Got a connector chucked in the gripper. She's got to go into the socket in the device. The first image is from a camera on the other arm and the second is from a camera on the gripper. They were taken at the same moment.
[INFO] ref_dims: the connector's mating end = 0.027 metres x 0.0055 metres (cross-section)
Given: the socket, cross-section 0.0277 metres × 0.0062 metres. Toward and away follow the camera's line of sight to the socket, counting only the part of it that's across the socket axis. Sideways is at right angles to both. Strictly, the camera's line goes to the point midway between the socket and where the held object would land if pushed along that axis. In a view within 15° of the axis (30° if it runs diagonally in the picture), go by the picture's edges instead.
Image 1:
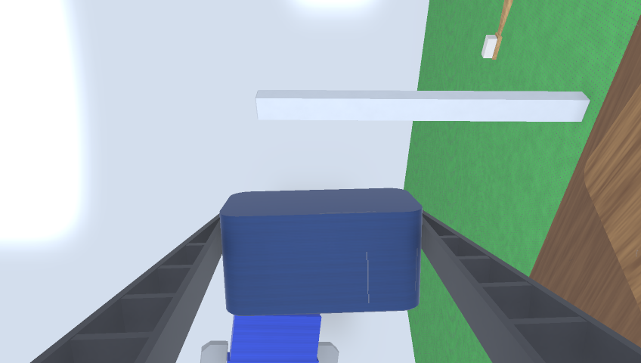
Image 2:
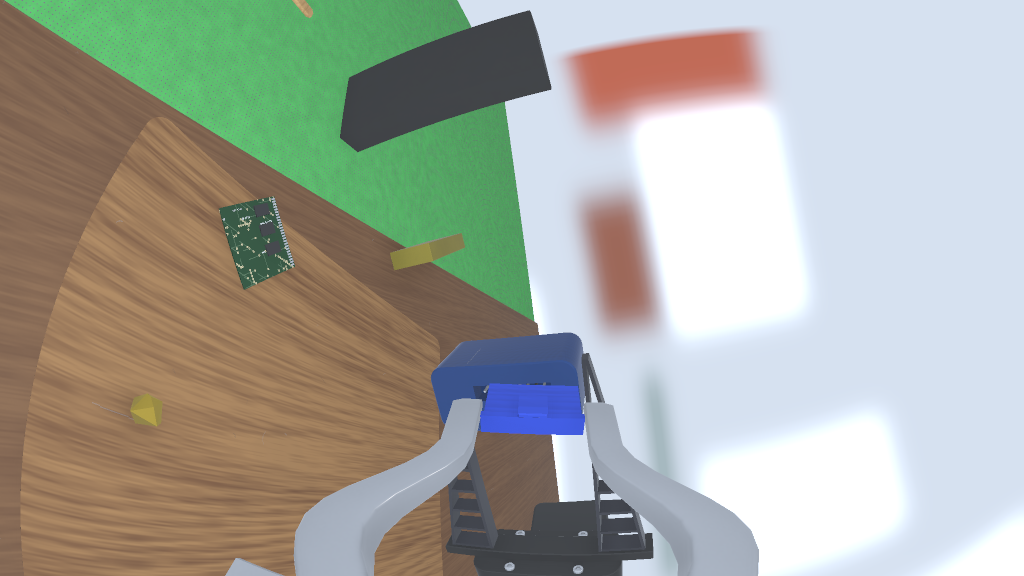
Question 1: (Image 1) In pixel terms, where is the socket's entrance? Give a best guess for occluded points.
(310, 287)
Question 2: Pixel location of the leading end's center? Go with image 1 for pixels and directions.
(278, 311)
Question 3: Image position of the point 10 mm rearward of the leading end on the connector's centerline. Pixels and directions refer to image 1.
(274, 342)
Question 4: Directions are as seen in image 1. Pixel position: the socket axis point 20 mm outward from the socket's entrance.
(311, 347)
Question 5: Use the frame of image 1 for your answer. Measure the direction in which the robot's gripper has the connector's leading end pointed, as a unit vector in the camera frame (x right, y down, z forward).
[0.11, -0.99, -0.07]
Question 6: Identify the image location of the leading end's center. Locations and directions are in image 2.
(533, 391)
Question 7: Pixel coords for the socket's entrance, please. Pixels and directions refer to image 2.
(512, 392)
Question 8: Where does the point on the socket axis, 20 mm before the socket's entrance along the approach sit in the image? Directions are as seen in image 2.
(497, 423)
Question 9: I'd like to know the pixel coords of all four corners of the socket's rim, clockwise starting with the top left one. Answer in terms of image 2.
(472, 386), (550, 382), (553, 398), (476, 401)
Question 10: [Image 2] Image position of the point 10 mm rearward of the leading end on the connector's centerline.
(532, 411)
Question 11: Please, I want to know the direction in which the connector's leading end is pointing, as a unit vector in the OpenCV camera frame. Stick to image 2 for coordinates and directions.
[0.06, -0.35, 0.93]
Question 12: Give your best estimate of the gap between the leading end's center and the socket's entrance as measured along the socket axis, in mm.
10.2
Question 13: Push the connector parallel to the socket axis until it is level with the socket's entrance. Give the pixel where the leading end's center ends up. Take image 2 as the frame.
(539, 377)
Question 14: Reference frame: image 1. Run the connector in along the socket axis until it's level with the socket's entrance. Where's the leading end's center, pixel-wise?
(276, 281)
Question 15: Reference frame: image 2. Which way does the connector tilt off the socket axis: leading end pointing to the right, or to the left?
left
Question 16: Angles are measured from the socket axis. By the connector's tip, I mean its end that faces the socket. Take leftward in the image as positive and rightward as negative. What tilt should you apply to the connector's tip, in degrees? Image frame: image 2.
-10.9°
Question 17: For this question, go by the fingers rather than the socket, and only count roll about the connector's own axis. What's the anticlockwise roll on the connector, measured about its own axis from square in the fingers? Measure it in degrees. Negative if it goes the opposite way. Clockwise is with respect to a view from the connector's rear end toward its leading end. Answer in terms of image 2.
0.0
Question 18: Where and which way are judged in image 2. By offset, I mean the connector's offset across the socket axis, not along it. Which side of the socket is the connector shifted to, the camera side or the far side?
The camera side, 9.5 mm.
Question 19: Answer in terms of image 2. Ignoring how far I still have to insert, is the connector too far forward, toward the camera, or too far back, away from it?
It's too far forward.
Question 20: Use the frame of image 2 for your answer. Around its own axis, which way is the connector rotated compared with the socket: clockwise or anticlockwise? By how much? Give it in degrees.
11.0 degrees clockwise
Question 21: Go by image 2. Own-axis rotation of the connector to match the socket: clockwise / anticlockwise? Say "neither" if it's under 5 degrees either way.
anticlockwise
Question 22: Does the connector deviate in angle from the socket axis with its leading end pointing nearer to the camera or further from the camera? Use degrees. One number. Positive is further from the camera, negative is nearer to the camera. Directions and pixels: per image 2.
-3.3
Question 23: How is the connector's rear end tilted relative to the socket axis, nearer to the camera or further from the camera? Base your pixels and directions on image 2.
further
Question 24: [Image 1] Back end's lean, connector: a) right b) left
b
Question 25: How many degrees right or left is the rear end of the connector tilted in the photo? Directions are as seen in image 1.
8.2° left.
